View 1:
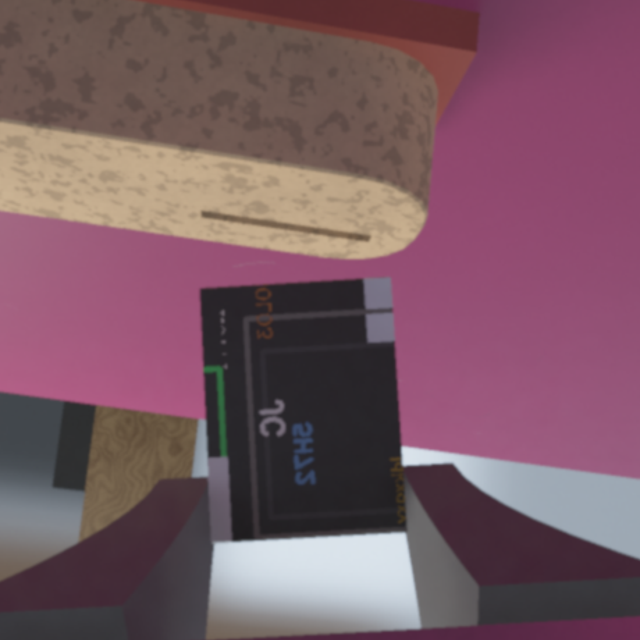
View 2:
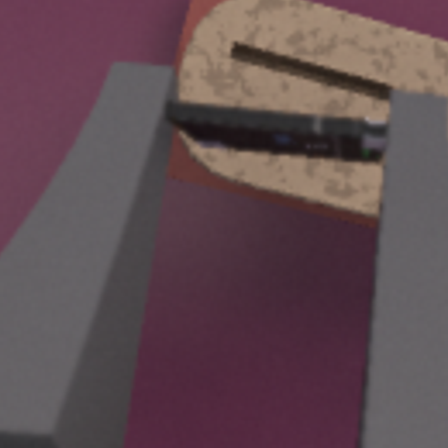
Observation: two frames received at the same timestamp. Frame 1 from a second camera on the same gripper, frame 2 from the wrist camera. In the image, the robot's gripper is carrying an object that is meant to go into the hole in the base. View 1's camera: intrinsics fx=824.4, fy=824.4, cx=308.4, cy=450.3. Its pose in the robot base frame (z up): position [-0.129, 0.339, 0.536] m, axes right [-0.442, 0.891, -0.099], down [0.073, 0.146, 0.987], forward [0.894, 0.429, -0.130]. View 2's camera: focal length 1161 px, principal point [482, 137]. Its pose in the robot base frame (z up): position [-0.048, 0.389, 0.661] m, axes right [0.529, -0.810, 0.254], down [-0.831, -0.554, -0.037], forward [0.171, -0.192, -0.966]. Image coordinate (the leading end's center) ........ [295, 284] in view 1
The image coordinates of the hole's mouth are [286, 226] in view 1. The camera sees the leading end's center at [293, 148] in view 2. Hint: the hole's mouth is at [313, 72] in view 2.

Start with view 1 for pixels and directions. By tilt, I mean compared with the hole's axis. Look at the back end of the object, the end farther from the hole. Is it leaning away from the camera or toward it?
Away
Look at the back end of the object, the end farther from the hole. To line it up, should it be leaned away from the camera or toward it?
Toward it
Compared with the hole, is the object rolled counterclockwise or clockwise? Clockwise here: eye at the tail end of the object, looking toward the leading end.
Counterclockwise
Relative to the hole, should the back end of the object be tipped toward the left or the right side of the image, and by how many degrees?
Toward the left side, 9 degrees
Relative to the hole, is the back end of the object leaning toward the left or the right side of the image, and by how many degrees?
Toward the right side, 9 degrees
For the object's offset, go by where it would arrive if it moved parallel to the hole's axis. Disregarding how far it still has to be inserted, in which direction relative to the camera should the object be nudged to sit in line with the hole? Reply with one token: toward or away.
away
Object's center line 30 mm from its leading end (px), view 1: [308, 522]
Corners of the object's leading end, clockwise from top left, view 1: [199, 287], [390, 276], [389, 280], [201, 292]
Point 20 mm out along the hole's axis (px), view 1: [272, 362]
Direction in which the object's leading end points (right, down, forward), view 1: [-0.06, -1.00, 0.08]
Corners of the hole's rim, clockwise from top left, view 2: [233, 41], [394, 86], [390, 102], [228, 58]
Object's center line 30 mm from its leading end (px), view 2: [278, 122]
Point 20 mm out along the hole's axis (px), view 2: [330, 58]
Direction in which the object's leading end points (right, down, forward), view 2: [-0.11, 0.11, 0.99]
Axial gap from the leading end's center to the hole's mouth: 12 mm
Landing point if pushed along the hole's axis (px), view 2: [284, 151]
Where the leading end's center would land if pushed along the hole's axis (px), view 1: [305, 191]
